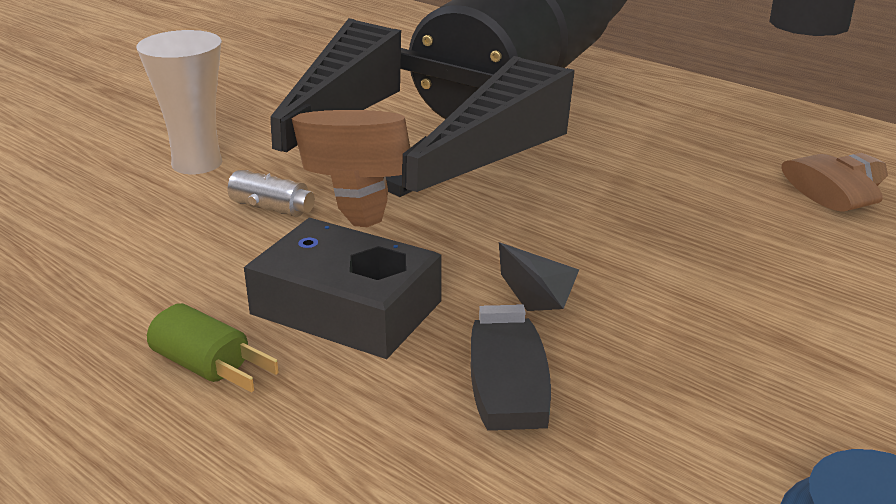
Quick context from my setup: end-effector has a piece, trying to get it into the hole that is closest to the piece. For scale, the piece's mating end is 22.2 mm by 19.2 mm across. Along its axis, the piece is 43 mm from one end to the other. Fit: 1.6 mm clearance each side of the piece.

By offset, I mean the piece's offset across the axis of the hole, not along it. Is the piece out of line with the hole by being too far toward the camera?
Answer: Yes

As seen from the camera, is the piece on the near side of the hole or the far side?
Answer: near

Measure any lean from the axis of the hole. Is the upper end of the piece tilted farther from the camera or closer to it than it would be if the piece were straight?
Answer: farther

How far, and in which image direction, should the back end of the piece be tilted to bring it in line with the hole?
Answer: 8° to the right

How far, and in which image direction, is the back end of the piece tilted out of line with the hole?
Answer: 8° to the left

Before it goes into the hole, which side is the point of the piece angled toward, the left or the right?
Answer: It's angled toward the right.

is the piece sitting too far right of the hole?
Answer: no
